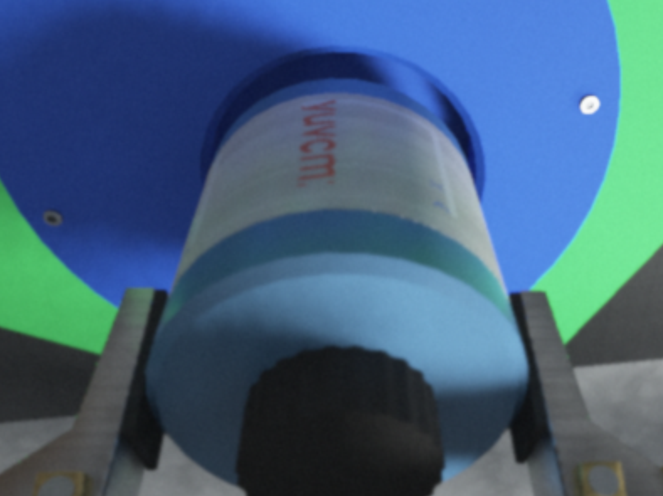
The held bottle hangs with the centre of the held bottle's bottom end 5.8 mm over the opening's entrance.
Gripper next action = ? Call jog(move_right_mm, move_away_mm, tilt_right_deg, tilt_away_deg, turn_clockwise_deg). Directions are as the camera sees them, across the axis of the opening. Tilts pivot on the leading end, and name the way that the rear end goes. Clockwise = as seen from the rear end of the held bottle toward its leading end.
jog(0.7, 0.2, 0, 0, 0)
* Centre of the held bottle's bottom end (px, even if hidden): [342, 199]
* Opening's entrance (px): [345, 187]
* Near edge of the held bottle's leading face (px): [343, 84]
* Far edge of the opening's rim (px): [344, 288]
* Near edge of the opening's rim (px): [346, 55]
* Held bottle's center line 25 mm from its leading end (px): [342, 263]
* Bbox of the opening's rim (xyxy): [209, 55, 477, 288]
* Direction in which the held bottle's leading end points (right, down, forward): [-0.07, -0.64, 0.76]
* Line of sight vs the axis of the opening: 31°
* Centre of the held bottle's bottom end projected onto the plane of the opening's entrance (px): [342, 187]
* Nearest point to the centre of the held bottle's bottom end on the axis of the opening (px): [345, 200]
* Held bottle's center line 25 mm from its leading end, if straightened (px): [342, 263]
